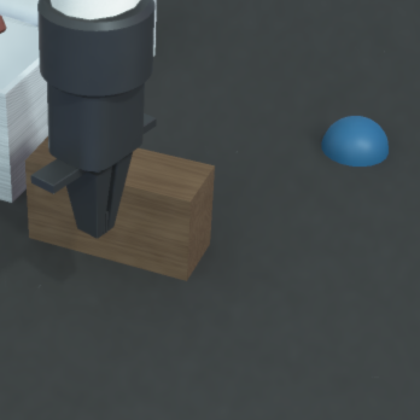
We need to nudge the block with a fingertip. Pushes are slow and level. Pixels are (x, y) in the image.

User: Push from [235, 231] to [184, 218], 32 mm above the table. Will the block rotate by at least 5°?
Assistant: No.
